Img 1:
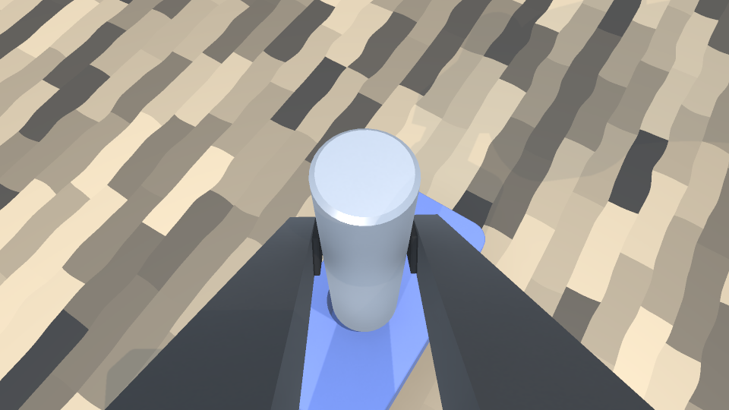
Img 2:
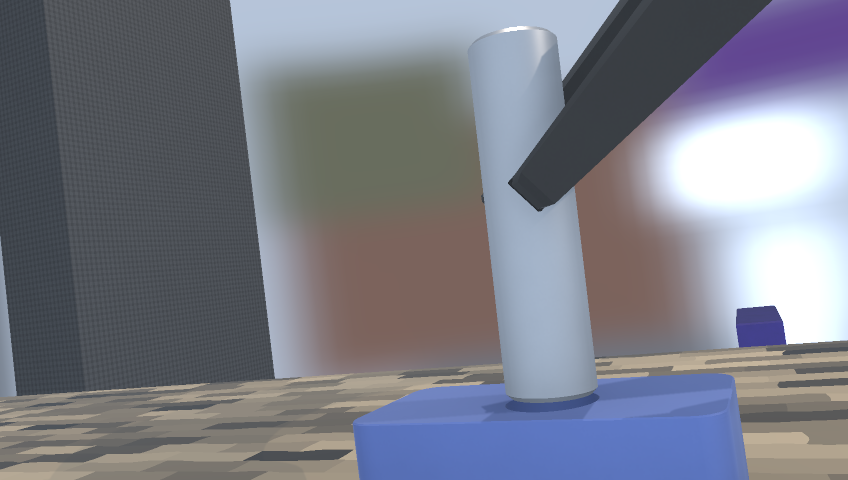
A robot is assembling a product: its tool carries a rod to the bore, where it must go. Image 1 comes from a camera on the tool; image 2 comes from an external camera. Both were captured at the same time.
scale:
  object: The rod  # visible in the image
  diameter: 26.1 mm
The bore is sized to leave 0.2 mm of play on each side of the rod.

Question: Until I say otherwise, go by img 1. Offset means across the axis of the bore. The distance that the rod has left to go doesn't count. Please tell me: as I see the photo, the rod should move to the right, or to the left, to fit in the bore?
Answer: To the left

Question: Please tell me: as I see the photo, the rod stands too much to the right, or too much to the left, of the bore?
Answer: Too much to the right

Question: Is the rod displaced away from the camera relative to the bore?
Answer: No

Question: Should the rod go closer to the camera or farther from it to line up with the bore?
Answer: Farther
